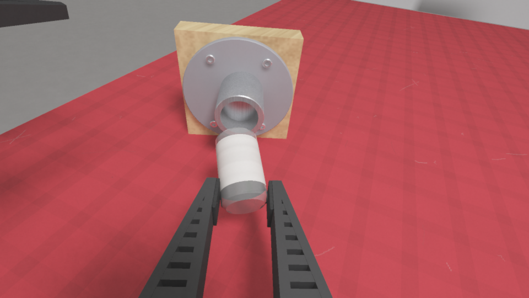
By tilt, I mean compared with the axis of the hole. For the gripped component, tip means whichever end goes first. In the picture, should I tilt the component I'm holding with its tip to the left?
No

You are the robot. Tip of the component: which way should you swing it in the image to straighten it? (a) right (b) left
a

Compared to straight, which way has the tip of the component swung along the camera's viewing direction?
Toward the camera

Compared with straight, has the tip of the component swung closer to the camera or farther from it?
closer

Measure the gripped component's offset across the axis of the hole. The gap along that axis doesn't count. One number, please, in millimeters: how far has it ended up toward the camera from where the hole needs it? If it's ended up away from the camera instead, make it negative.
+1 mm

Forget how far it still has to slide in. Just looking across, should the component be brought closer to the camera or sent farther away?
farther away

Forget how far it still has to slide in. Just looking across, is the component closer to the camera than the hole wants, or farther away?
closer
